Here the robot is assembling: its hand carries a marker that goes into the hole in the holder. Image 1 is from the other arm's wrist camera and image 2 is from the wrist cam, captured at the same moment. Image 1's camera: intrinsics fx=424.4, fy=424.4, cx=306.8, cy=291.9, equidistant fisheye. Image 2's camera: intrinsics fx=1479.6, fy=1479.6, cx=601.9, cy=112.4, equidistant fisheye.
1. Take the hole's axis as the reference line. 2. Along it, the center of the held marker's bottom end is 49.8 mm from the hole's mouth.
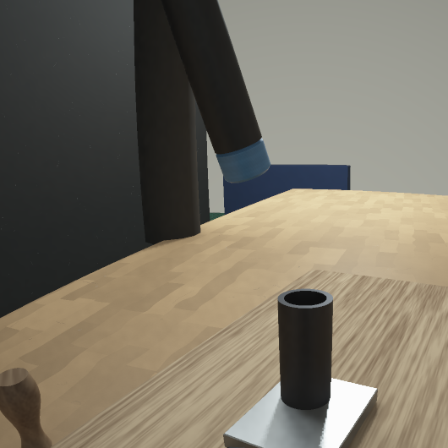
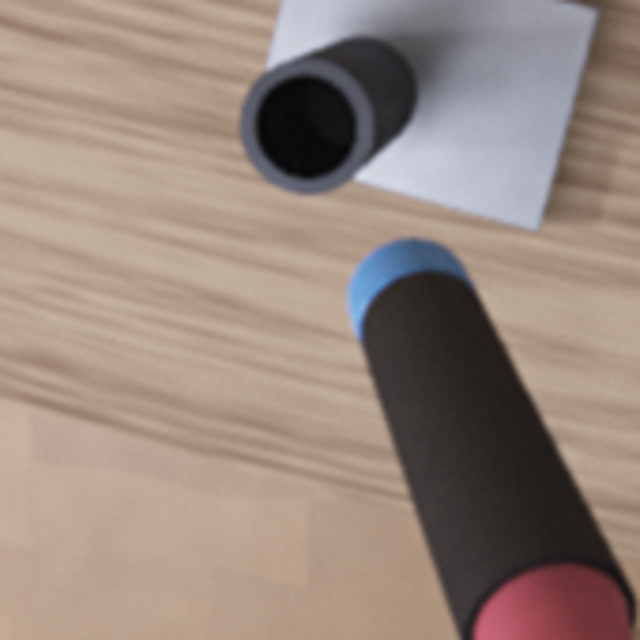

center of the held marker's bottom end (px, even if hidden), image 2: [408, 291]
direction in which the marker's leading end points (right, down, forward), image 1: [0.25, 0.78, 0.57]
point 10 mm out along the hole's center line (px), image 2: [290, 136]
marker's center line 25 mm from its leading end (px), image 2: [448, 388]
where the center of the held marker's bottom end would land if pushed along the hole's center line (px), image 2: [457, 213]
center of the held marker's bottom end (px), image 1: [248, 173]
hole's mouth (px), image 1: [305, 297]
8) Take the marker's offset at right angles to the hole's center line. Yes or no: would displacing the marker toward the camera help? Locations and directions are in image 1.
No
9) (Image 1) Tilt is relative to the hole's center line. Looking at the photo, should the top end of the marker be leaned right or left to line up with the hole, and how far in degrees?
Right, 16°
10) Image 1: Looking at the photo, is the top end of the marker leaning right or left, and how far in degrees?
Left, 16°
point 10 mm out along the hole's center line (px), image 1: [305, 273]
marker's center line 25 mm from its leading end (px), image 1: [223, 100]
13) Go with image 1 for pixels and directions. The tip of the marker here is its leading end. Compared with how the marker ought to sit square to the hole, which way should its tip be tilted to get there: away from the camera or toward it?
Toward it
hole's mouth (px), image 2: [305, 127]
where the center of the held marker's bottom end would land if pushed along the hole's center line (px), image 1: [254, 319]
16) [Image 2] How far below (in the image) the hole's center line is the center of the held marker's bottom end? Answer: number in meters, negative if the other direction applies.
0.0135
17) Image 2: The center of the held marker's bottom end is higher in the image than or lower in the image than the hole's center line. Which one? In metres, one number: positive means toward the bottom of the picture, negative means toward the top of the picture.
0.0135
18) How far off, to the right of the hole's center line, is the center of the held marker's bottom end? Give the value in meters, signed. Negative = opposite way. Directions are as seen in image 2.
0.0240
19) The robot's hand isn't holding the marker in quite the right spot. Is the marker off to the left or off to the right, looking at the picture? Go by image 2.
It's off to the right.
